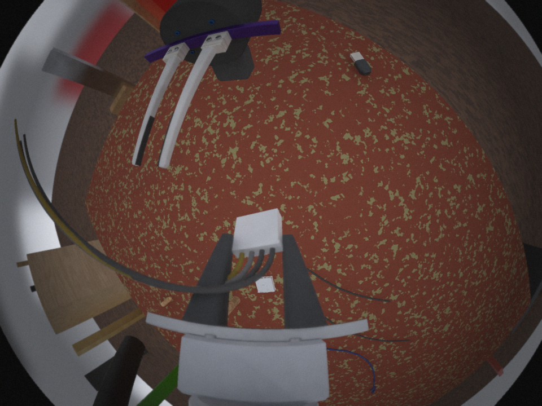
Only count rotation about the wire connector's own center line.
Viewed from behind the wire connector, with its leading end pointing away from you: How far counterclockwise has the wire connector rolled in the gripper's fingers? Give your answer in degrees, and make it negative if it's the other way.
20

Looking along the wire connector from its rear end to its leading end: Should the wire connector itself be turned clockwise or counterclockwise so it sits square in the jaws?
Clockwise

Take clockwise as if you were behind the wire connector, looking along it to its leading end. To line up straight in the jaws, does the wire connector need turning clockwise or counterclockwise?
Clockwise

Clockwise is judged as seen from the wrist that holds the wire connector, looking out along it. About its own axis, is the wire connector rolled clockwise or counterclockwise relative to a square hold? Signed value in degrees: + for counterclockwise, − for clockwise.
20
